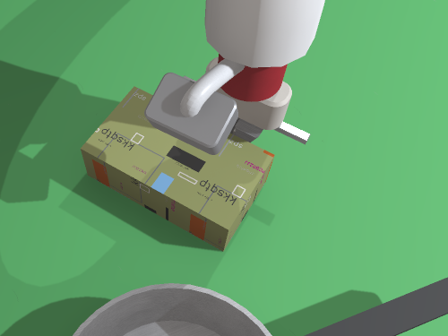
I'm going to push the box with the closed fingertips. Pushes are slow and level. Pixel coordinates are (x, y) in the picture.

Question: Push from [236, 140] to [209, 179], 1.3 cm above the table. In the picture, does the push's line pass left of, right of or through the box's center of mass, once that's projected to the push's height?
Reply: Right of it

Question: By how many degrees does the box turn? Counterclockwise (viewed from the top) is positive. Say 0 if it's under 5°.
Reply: -18
